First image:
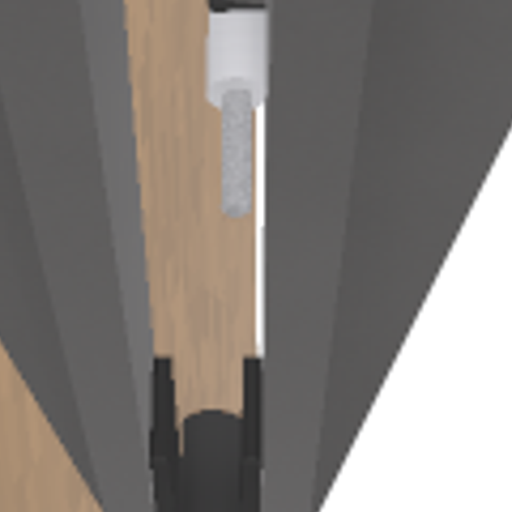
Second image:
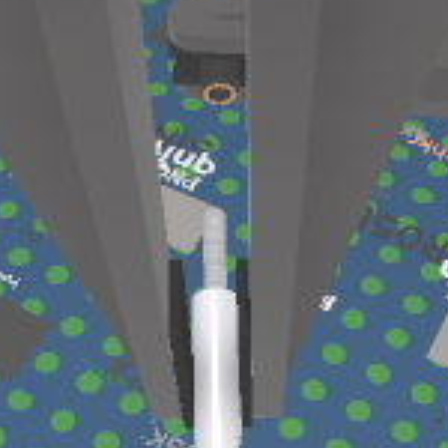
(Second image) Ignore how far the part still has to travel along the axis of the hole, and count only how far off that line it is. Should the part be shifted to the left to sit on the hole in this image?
No

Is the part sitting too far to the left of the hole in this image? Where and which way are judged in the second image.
Yes

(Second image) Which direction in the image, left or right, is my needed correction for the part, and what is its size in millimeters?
Right, 1.3 mm

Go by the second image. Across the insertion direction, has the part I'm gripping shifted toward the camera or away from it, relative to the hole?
It has shifted toward the camera.

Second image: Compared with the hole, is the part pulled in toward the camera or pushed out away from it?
Pulled in
